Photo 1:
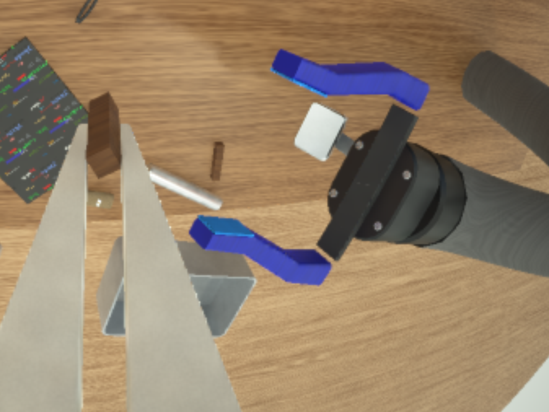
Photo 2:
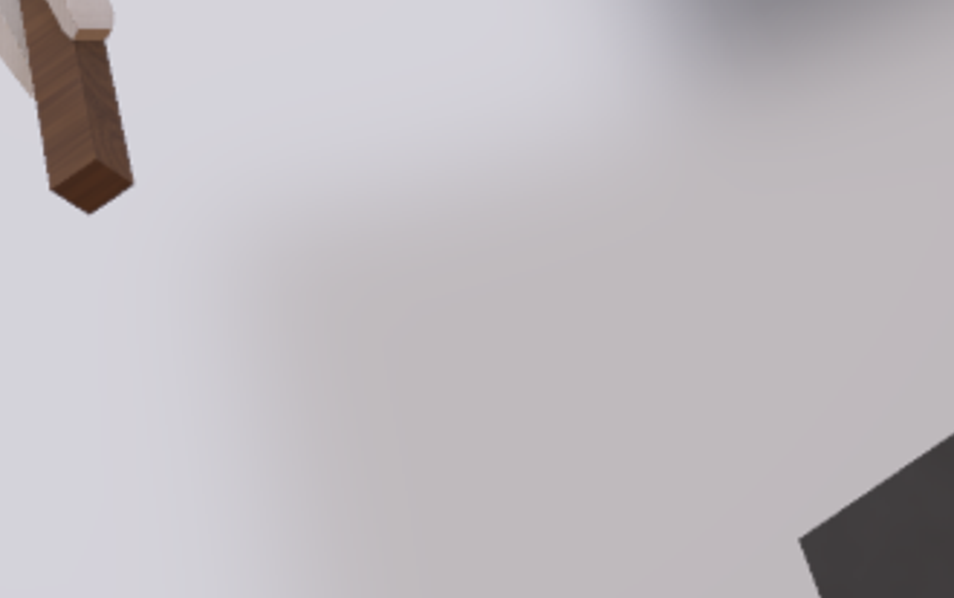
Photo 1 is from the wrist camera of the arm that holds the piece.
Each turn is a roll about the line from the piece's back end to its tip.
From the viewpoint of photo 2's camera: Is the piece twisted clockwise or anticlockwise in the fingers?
clockwise
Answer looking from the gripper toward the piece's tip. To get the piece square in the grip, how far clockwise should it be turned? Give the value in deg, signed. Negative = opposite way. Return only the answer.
28
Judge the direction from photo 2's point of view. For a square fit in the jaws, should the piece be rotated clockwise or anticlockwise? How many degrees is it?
anticlockwise, 28°
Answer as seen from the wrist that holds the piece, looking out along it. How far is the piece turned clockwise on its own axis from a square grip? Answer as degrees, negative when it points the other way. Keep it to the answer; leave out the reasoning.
-28
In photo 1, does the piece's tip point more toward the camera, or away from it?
away
